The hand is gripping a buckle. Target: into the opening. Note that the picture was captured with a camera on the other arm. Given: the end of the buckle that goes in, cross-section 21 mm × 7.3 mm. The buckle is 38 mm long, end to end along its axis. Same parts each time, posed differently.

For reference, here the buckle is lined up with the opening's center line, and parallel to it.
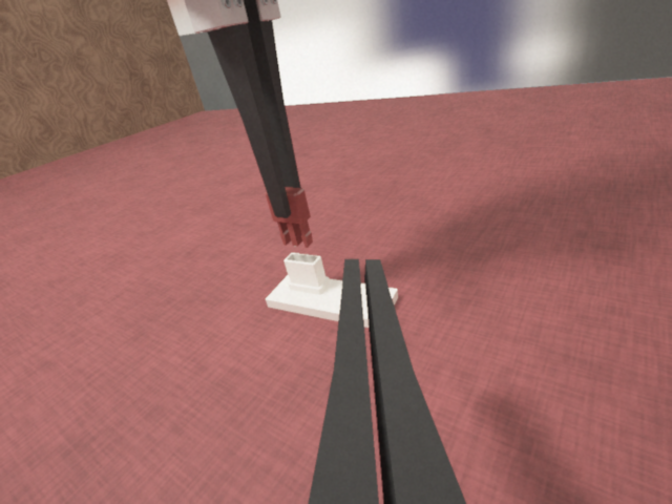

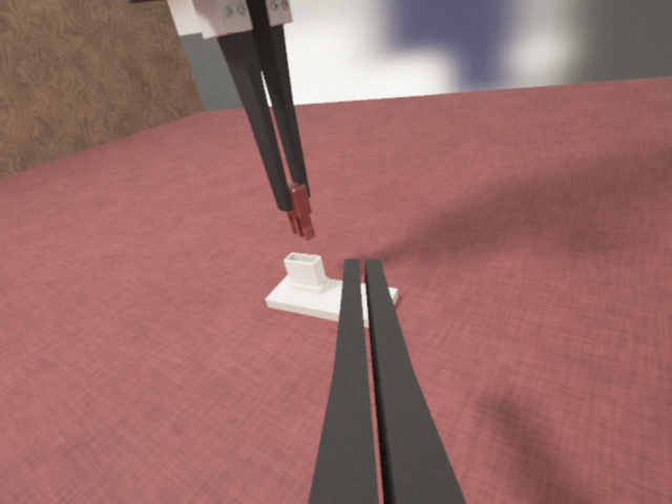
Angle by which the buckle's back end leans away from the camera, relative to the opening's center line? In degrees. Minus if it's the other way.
1
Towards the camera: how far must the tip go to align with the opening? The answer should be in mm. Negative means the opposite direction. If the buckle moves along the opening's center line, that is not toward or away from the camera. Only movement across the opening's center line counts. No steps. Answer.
14.5
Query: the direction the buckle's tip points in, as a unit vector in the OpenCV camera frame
[0.21, 0.84, 0.49]
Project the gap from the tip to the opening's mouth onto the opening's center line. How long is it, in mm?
9.2 mm
